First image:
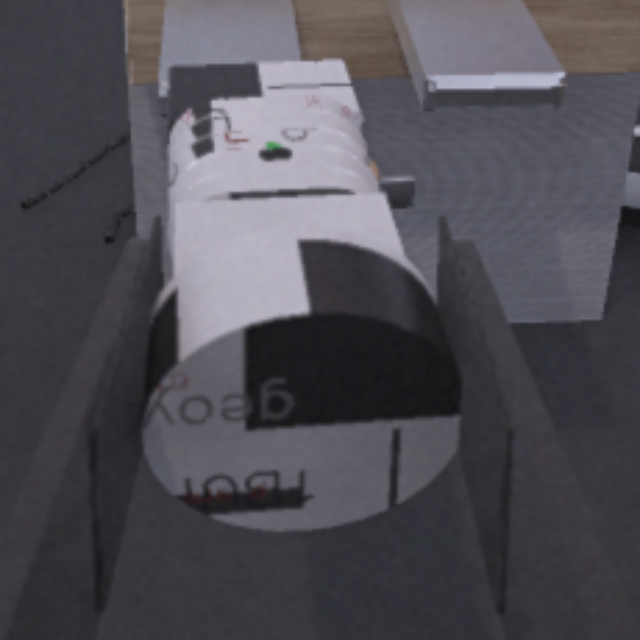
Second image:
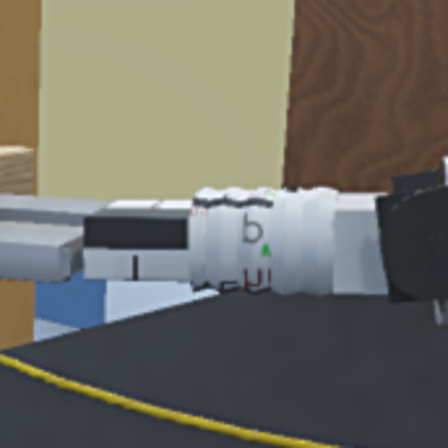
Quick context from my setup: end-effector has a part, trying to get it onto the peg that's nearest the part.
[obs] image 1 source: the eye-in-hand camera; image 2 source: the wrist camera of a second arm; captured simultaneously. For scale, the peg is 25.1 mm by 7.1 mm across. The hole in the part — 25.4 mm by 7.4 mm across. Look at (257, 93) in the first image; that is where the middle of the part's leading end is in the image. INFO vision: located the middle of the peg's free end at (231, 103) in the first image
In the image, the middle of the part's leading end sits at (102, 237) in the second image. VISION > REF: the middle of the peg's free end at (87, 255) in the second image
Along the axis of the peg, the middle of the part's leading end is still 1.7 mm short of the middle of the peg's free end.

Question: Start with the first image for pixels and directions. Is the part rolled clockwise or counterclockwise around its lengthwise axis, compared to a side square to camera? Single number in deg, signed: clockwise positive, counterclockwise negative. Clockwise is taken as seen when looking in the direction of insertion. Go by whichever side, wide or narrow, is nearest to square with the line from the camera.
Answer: 7.4
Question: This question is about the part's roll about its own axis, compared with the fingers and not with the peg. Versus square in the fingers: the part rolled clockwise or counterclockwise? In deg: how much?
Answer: Clockwise, 0.7°
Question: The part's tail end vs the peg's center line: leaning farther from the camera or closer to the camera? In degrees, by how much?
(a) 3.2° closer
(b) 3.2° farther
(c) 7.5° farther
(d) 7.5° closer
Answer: a
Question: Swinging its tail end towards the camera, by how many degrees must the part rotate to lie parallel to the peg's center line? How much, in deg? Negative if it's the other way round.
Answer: -3.2
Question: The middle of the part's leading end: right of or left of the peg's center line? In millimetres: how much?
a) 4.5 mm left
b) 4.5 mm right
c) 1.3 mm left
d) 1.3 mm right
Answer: b
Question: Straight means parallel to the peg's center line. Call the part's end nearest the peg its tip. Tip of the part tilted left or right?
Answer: Left
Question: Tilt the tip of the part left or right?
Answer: Right
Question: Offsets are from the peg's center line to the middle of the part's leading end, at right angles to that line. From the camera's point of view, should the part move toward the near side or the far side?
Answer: Toward the far side.
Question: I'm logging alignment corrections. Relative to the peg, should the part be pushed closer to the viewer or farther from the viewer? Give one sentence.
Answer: It should be pushed farther from the viewer.
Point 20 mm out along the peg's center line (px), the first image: (233, 170)
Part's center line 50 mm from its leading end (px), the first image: (284, 273)
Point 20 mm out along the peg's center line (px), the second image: (191, 263)
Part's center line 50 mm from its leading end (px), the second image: (373, 240)
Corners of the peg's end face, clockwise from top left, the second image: (69, 248), (105, 230), (104, 260), (68, 282)
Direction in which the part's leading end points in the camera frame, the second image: [-0.96, -0.02, 0.29]
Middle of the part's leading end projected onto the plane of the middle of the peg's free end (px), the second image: (94, 236)
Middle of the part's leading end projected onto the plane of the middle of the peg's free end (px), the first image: (257, 88)
